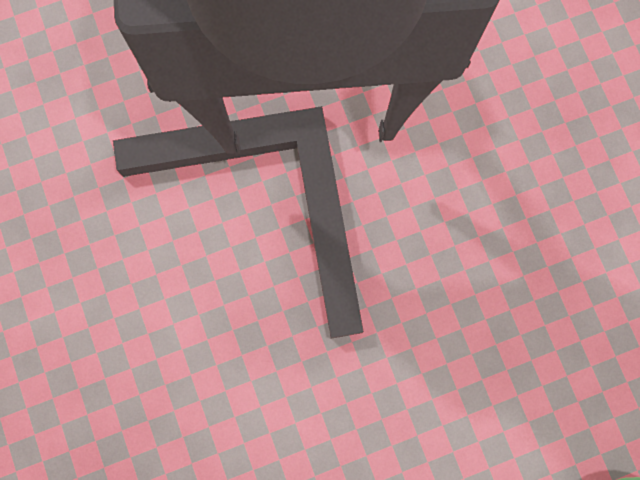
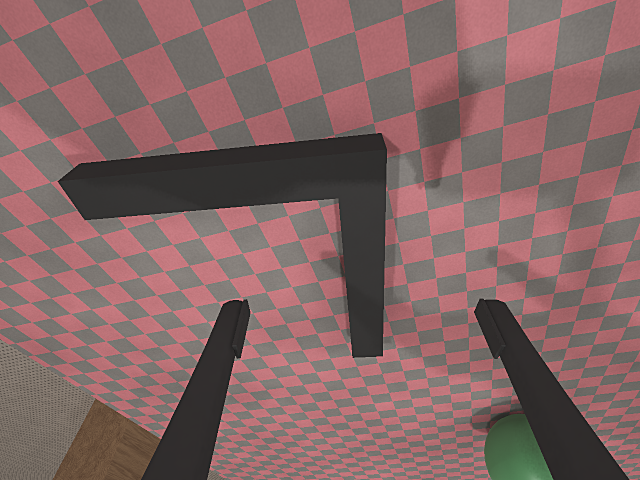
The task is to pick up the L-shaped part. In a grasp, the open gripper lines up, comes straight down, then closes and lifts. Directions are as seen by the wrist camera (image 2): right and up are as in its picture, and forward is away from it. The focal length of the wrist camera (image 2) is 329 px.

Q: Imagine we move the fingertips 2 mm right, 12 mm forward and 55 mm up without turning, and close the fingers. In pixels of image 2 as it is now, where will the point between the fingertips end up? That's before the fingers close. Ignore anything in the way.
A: [364, 137]

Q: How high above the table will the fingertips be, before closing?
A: 8 mm

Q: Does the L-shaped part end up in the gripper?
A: No.

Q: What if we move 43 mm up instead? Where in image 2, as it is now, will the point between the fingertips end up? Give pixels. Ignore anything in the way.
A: [361, 165]

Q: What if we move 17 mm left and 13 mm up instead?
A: [306, 264]

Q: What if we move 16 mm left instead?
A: [310, 305]

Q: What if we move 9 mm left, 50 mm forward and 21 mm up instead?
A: [327, 237]

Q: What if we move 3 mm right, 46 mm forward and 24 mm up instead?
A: [354, 230]

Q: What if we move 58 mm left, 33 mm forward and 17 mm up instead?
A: [208, 246]
